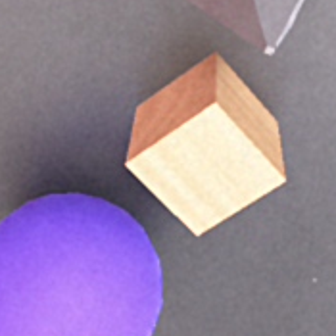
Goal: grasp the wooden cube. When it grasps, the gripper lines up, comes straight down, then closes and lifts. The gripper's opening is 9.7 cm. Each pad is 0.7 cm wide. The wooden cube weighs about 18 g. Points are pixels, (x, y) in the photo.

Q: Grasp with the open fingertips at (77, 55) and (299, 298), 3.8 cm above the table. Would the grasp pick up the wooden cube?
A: No.
